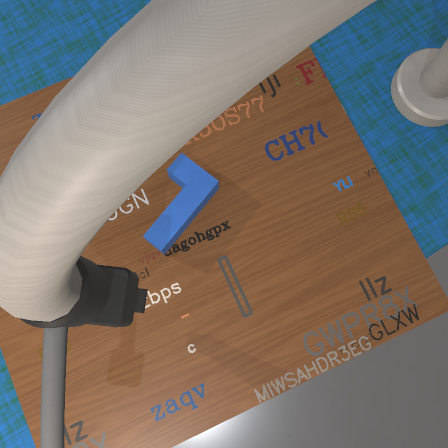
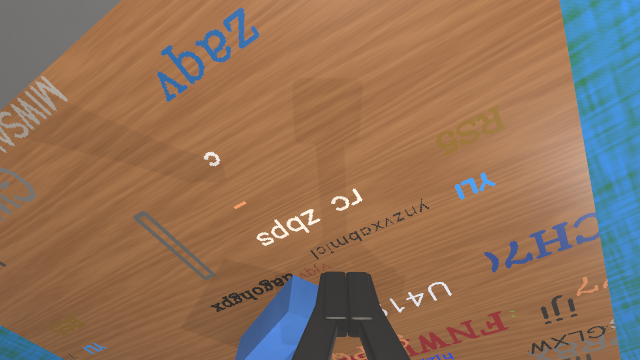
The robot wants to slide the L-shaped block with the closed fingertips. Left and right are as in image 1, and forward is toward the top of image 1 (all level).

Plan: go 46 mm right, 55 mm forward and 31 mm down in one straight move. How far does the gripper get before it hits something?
About 64 mm
